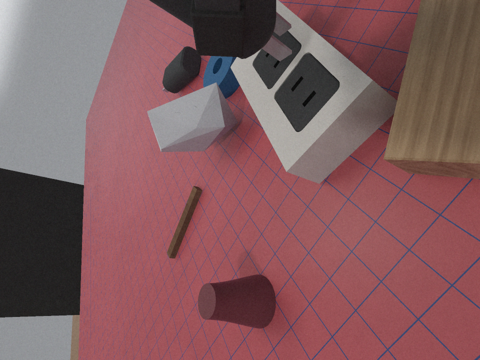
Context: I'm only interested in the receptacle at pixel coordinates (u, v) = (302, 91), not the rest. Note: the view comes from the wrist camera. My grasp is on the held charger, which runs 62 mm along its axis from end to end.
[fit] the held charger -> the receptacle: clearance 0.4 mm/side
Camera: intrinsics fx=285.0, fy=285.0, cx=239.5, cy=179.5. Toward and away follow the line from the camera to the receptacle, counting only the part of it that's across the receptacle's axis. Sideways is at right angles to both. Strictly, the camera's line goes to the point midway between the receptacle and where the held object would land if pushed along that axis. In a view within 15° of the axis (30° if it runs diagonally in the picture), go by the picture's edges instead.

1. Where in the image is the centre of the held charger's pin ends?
(286, 43)
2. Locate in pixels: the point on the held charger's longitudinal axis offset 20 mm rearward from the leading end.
(250, 15)
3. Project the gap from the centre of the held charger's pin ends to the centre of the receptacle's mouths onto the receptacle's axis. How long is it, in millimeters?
14.2 mm
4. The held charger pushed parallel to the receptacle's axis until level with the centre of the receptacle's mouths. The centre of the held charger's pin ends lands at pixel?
(308, 60)
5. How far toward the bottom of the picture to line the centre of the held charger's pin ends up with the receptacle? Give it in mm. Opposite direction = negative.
+11.6
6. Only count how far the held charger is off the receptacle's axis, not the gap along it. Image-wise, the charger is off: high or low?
High
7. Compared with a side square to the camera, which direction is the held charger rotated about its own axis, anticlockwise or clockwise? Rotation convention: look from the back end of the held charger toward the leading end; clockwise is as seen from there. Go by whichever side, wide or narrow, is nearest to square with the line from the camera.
clockwise
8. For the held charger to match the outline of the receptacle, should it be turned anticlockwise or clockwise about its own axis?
anticlockwise
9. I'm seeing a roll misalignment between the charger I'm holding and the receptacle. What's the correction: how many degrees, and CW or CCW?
31° CCW
